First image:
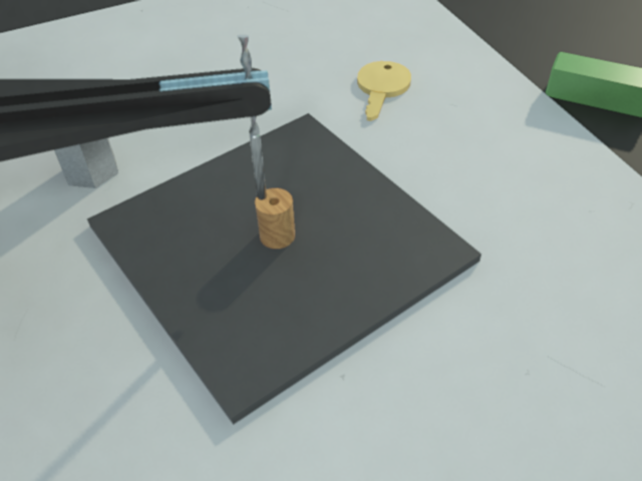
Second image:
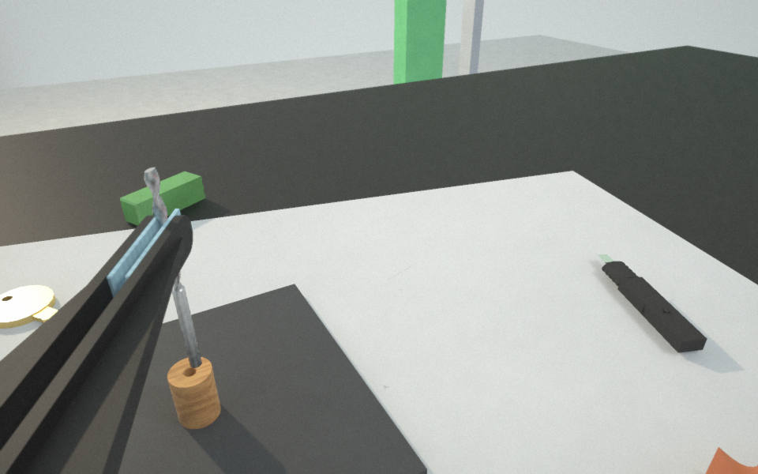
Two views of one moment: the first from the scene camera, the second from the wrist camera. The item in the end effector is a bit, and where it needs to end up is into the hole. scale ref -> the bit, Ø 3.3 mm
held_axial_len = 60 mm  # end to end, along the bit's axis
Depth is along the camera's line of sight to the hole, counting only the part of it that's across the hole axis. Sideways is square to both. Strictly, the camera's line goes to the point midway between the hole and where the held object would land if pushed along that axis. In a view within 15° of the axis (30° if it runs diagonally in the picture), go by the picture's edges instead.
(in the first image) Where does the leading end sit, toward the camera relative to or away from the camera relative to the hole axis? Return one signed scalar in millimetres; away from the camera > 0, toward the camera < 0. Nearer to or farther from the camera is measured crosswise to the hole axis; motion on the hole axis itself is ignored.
-4
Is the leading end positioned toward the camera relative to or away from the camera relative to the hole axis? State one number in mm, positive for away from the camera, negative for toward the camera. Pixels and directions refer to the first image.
-4
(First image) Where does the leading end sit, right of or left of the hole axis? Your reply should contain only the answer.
Left
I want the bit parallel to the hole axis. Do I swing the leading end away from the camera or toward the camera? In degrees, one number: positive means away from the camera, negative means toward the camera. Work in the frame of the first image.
0
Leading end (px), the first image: [262, 197]
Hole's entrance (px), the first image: [273, 201]
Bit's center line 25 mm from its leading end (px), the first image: [255, 138]
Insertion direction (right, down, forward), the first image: [0.03, 0.67, 0.74]
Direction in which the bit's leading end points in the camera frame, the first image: [0.02, 0.67, 0.74]
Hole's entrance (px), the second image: [189, 371]
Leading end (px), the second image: [196, 364]
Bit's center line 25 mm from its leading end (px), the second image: [179, 293]
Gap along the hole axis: 6 mm
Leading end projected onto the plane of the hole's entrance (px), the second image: [200, 380]
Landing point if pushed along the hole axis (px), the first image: [263, 210]
